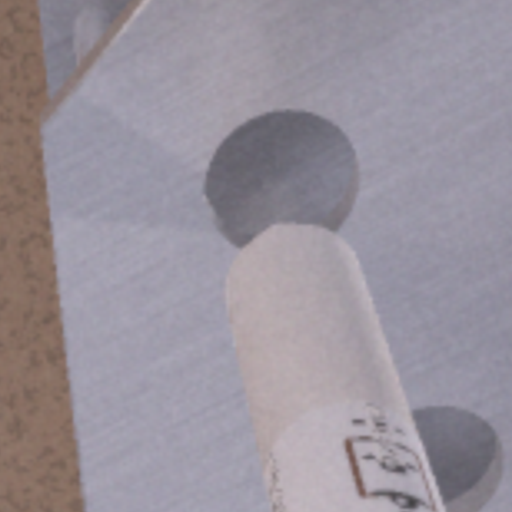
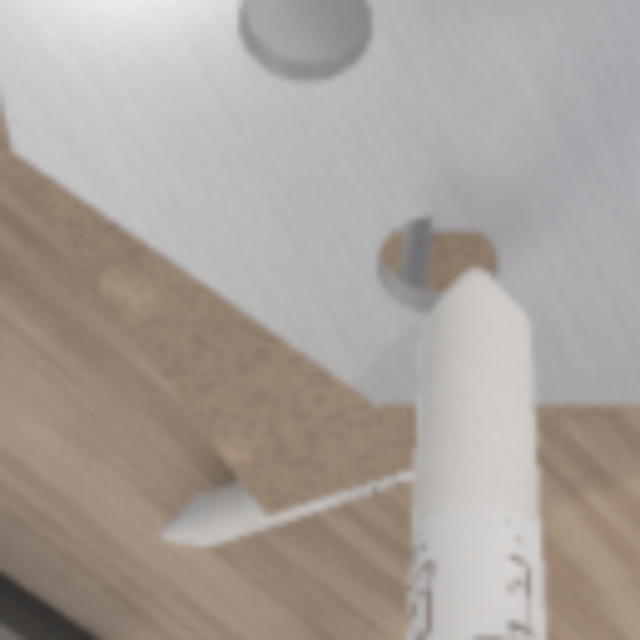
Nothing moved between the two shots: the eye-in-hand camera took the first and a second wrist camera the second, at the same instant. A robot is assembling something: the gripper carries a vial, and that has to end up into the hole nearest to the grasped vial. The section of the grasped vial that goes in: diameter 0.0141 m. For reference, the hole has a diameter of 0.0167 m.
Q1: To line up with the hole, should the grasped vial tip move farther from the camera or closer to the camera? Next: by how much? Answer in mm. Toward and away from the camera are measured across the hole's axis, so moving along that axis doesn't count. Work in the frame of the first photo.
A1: 5.1 mm closer
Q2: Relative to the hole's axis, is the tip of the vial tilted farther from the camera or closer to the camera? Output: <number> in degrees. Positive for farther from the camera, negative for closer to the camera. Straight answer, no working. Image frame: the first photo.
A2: -1.2
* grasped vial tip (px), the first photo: (279, 238)
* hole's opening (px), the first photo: (281, 184)
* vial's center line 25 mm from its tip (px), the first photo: (307, 338)
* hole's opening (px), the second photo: (437, 266)
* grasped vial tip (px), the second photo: (476, 279)
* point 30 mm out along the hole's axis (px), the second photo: (427, 407)
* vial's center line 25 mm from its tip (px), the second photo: (475, 393)
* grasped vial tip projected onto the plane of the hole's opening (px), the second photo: (476, 270)
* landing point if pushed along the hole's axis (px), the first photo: (277, 231)
